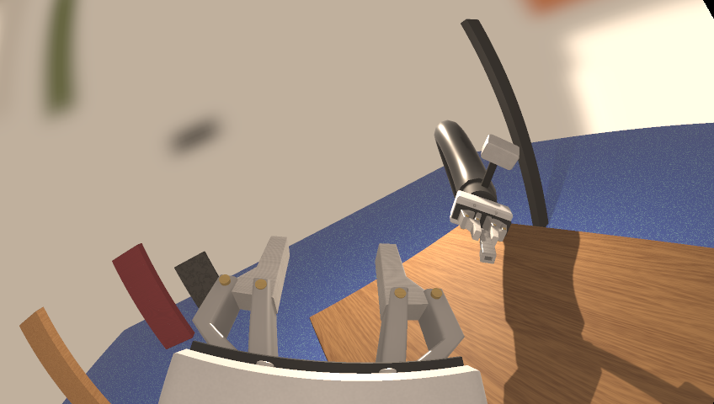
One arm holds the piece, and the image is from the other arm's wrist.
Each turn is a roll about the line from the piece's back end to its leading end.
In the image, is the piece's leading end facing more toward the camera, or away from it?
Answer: Toward
